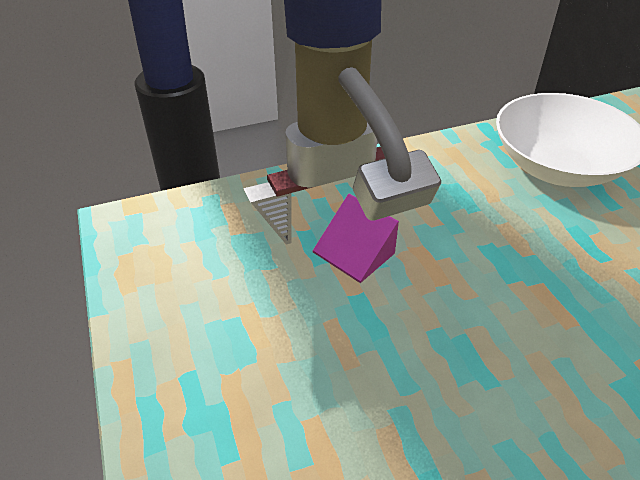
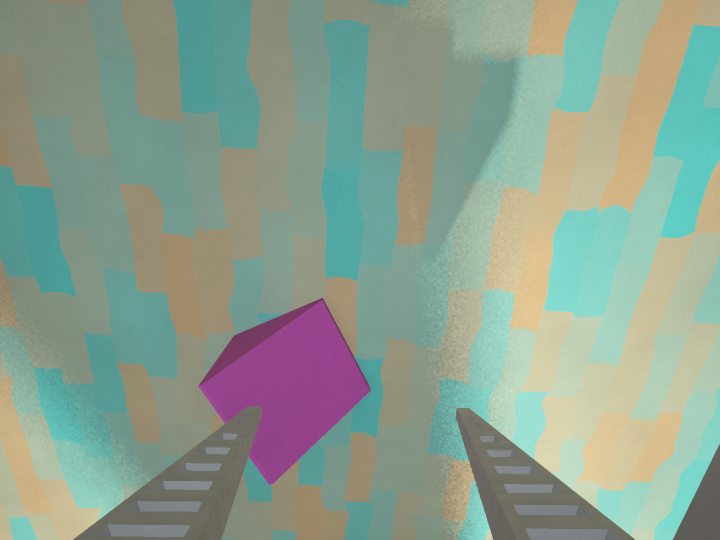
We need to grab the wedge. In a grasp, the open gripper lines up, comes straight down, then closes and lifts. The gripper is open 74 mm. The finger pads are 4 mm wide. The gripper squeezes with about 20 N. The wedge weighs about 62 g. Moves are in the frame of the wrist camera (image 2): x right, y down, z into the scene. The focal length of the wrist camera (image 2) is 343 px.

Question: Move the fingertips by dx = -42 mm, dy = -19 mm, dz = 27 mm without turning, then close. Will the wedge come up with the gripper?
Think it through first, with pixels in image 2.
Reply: Open fingertips: [188, 344] and [348, 345]
Their height above the table: 19 mm
Way in: clear.
The fingers overlap it by 16 mm from their tips.
They meet a corner or a slope.
That's too steep for friction to hold.
Answer: No.
